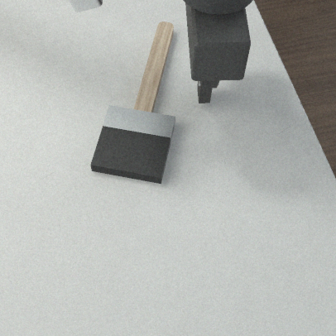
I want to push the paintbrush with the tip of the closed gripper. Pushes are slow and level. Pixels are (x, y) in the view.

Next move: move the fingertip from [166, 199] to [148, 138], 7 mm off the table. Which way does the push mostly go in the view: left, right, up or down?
up

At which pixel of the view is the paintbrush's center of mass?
[142, 115]

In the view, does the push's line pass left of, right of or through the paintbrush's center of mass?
Through it

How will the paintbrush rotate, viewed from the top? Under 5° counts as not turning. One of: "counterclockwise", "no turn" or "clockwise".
no turn
